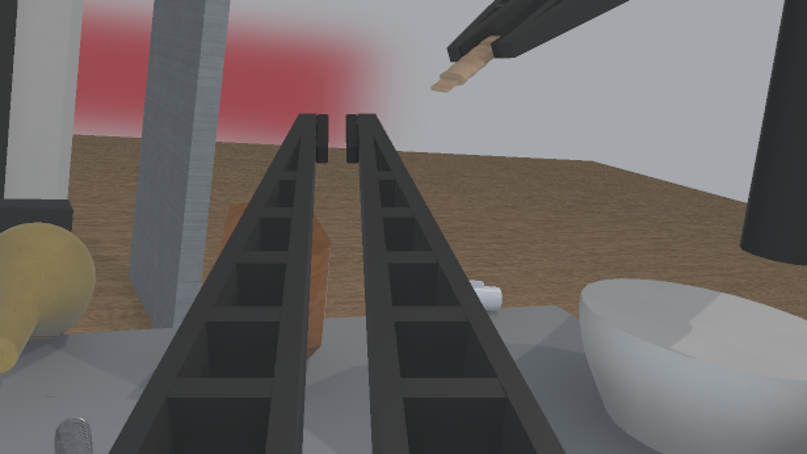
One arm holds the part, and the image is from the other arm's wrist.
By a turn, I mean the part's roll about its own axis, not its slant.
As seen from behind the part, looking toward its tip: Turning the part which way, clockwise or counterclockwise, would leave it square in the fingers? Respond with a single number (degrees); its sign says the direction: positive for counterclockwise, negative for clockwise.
-12.6
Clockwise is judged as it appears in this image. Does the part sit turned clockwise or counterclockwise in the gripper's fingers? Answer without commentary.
clockwise
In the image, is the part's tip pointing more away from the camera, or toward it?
toward
